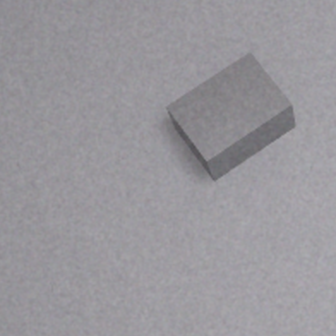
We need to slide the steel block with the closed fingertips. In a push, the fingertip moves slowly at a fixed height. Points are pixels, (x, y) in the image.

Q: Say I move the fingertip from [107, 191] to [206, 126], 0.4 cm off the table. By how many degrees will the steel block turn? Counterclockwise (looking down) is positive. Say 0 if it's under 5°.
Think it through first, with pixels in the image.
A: In the image, it goes mostly right.
The center of mass is at [232, 116]. Projected to the push's height, it's at [234, 124].
The push's line passes above the center of mass.
Pushing right, above the center of mass, turns it clockwise.
Answer: -9
